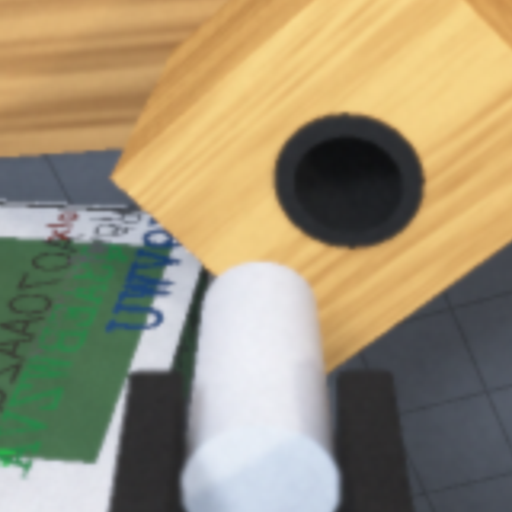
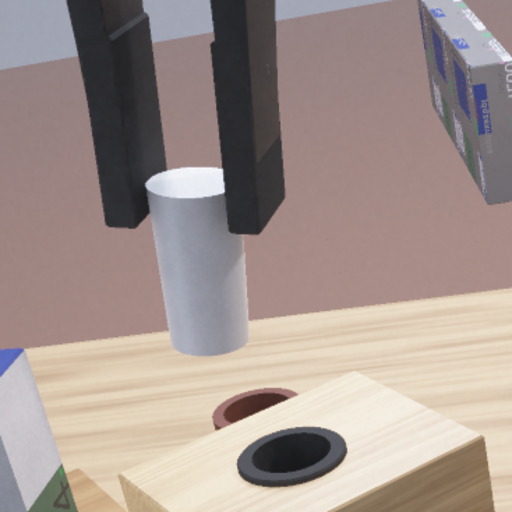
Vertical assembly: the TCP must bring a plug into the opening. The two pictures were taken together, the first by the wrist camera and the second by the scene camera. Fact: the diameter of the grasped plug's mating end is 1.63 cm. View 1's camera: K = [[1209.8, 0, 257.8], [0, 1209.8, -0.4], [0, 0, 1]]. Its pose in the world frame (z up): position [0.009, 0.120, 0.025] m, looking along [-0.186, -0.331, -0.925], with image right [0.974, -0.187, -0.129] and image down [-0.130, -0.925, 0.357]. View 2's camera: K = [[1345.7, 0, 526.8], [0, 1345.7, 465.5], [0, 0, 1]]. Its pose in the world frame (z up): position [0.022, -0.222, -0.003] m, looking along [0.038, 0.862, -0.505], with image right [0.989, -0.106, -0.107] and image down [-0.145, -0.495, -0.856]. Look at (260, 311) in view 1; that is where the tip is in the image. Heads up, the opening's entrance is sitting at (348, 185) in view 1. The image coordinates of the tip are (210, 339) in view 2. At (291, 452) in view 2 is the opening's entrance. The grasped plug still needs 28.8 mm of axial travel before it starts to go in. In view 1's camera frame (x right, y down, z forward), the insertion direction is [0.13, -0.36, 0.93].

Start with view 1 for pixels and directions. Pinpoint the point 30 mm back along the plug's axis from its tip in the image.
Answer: (260, 473)

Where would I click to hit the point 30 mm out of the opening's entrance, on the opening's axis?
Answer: (334, 299)

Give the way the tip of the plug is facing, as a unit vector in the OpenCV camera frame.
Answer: [0.00, -0.36, 0.93]

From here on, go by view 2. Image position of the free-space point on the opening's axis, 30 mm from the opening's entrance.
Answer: (262, 323)

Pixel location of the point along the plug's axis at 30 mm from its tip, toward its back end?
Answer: (194, 194)

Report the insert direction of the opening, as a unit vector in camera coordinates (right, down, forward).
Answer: [0.11, 0.86, 0.51]

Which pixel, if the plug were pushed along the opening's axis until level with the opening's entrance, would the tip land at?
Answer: (241, 463)

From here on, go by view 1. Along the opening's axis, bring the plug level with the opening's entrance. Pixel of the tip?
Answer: (283, 201)

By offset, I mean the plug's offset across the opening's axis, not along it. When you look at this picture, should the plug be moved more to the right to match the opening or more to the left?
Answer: right

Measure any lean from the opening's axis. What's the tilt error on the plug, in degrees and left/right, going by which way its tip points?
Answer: 7° left

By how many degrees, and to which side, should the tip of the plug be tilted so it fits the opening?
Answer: 7° to the right

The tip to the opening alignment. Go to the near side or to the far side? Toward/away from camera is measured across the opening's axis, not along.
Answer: Near side

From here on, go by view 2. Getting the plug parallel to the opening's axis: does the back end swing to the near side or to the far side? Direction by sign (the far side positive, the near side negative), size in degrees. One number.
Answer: 3
